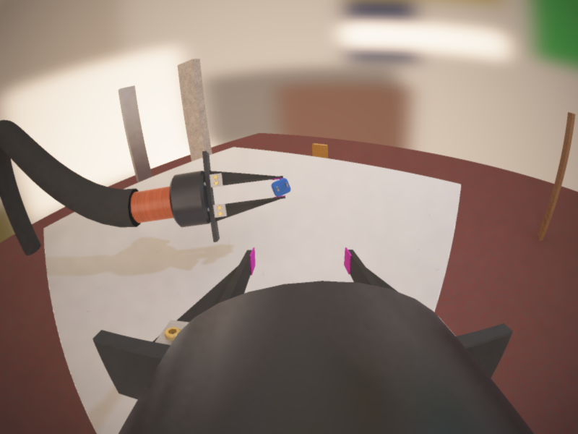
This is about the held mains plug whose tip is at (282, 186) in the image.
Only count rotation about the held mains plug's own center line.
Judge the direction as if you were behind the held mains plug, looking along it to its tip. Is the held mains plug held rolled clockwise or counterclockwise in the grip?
Clockwise

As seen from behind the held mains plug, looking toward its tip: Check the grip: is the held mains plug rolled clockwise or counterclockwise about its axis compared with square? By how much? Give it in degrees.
16° clockwise

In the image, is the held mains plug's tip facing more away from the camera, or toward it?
Toward
